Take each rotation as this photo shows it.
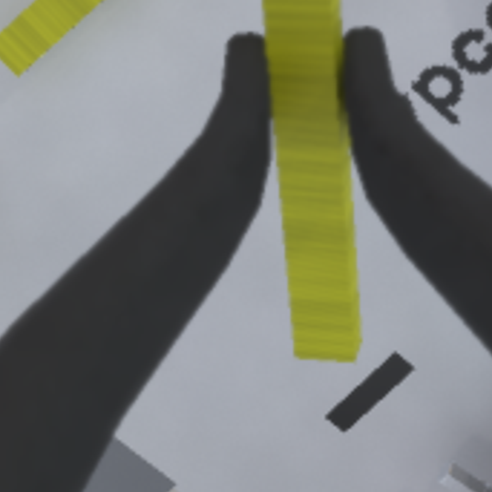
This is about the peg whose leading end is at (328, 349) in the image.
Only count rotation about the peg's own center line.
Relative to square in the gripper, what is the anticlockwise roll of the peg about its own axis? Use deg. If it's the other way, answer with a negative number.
-15
